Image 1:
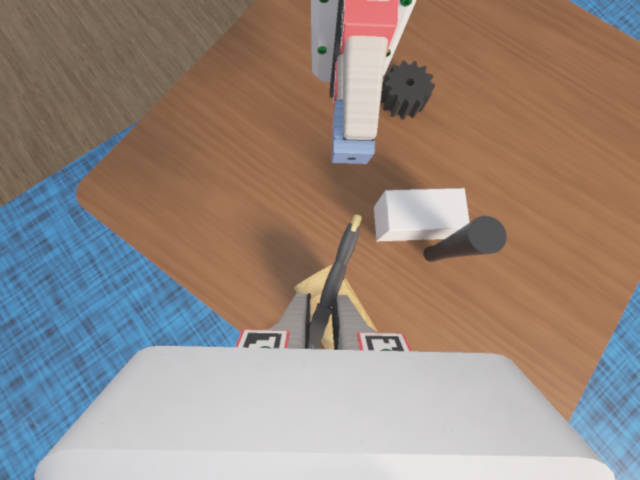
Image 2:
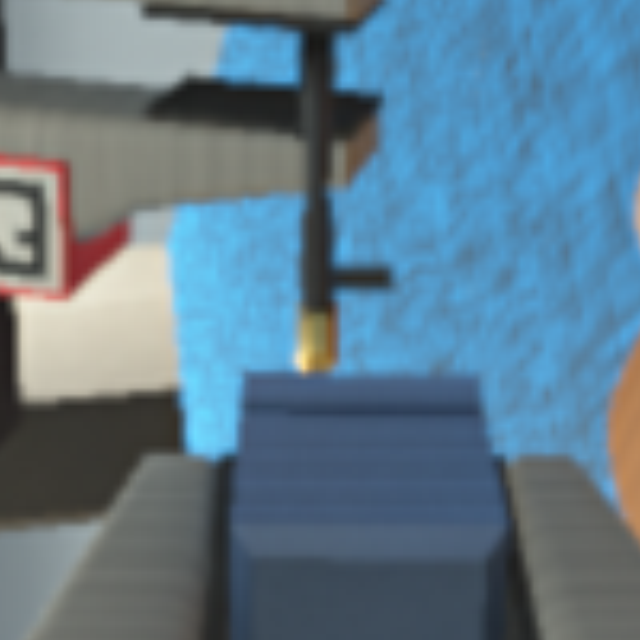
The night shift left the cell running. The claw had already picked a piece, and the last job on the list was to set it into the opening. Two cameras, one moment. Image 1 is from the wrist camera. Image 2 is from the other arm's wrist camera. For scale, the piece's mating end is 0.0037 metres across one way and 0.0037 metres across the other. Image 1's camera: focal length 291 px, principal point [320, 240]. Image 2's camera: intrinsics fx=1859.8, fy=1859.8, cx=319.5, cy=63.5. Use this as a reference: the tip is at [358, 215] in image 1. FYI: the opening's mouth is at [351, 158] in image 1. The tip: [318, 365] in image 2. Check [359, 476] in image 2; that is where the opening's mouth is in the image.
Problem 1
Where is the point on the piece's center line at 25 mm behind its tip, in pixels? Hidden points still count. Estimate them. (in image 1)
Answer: [339, 266]
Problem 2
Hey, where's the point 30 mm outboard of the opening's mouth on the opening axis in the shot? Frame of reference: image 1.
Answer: [349, 222]
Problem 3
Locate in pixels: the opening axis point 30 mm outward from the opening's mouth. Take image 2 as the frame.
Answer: [350, 315]
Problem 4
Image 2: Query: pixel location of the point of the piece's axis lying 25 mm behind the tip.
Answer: [317, 193]
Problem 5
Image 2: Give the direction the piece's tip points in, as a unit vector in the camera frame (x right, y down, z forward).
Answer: [0.00, 0.57, -0.82]
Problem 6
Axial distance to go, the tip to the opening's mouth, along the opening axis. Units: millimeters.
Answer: 26.8 mm
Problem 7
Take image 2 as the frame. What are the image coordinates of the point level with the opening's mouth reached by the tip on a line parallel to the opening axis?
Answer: [319, 516]
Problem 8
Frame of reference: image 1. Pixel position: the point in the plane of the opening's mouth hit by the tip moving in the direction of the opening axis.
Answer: [360, 157]
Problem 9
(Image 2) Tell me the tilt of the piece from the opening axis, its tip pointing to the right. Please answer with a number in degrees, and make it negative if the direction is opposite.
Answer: -0.7
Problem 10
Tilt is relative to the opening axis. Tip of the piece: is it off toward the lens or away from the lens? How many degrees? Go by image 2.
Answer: Away from the lens, 18.3°
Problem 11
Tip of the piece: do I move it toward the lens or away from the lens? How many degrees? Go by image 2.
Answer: Toward the lens, 18.3°
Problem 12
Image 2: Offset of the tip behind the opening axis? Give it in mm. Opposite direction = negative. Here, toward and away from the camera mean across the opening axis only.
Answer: 3.4
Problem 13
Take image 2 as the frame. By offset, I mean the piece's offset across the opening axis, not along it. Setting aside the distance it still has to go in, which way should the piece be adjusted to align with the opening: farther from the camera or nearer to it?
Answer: Nearer
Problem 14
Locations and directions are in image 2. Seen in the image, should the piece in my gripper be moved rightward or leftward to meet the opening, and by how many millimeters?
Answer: Rightward, 3.1 mm
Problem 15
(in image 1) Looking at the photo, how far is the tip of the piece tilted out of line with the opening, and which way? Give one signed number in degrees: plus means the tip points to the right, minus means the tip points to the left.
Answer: 18.2°
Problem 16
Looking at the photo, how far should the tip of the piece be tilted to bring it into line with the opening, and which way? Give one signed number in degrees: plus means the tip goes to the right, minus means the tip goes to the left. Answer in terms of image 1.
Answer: -18.2°
